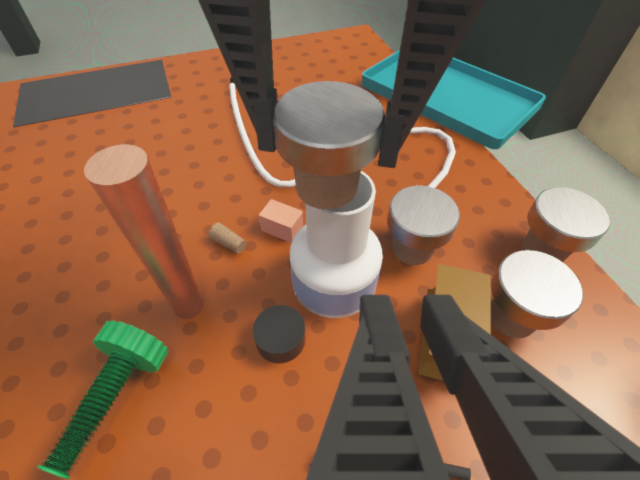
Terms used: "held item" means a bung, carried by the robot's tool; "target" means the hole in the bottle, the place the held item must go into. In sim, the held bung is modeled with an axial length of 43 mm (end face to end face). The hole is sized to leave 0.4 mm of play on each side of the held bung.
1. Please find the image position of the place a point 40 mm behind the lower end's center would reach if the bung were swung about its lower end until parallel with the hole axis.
[328, 117]
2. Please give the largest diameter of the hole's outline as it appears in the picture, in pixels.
64 px
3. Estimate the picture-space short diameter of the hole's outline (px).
45 px
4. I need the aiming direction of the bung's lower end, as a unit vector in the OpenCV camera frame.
[-0.01, 0.63, 0.78]
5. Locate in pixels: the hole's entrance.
[340, 188]
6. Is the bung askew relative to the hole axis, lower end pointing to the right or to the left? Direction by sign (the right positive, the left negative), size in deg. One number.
0
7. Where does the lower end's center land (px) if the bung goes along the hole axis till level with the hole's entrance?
[326, 200]
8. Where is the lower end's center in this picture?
[326, 186]
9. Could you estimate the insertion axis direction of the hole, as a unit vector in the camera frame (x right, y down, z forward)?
[-0.01, 0.63, 0.78]
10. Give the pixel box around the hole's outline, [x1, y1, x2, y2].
[308, 166, 372, 212]
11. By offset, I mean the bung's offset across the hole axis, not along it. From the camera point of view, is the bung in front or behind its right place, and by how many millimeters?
In front, 9.1 mm
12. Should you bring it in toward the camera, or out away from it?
Out away from it
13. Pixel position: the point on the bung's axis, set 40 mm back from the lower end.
[328, 117]
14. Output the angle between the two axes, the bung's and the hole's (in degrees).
0°
